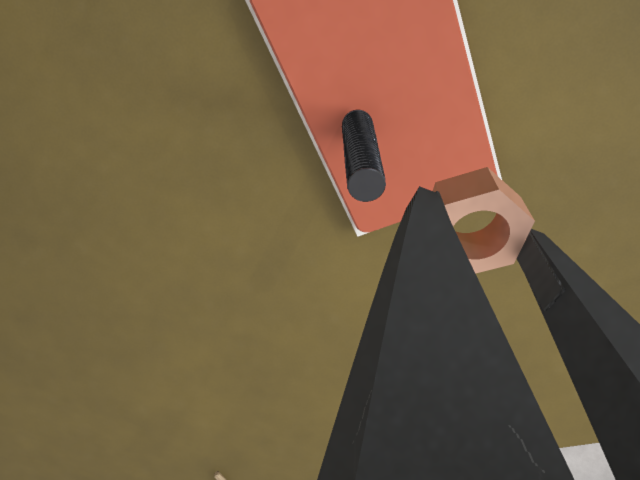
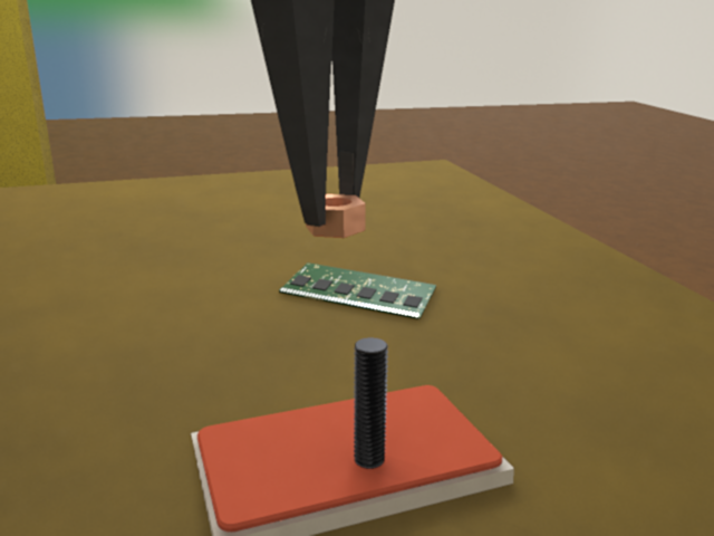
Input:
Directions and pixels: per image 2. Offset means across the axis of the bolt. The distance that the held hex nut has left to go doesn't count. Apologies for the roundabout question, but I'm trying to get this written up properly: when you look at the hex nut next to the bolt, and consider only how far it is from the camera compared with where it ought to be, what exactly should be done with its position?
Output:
Move it closer to the camera

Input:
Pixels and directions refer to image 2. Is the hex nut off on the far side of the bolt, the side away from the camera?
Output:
Yes

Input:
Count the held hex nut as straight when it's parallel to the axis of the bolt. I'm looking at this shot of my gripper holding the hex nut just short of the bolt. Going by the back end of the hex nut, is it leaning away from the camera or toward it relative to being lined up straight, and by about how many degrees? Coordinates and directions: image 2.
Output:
Toward the camera, 2°

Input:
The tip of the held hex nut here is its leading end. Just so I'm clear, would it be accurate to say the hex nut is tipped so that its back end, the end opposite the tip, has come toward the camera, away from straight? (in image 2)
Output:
Yes

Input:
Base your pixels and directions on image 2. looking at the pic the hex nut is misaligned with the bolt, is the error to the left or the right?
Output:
to the left

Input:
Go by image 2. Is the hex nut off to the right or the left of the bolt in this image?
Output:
The left
